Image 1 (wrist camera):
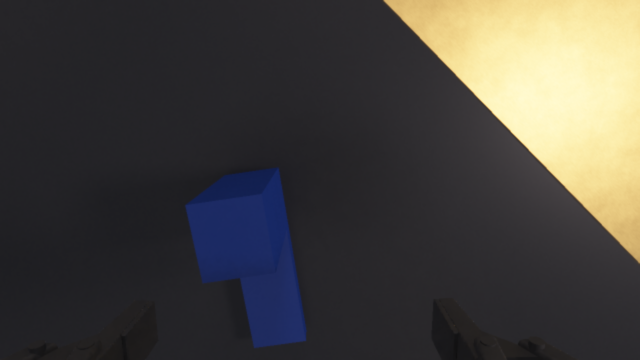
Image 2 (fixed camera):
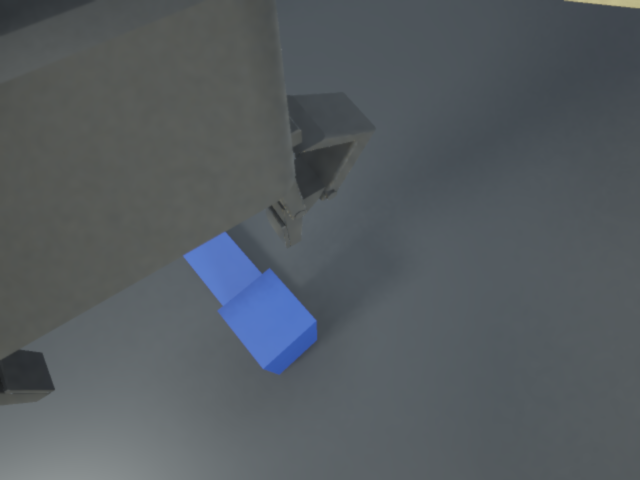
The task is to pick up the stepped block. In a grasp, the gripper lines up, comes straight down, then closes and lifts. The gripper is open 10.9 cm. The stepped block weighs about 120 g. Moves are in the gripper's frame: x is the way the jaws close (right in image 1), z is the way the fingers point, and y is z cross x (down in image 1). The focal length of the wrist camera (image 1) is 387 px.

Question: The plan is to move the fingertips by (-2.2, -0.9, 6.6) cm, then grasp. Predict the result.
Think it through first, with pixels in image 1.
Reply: Open fingertips: (163, 241) and (358, 240)
Their height above the table: 3.7 cm
Way in: clear.
The fingers overlap it by 3.8 cm from their tips.
Width at the pads: 3.5 cm
Once gripped, the pads press on it head-on.
Weight: about 120 g
Center of mass: (253, 236), 0.2 cm horizontally from the middle of where it's gripped
The pads can hold that.
Answer: It's held firmly, and lifts cleanly.
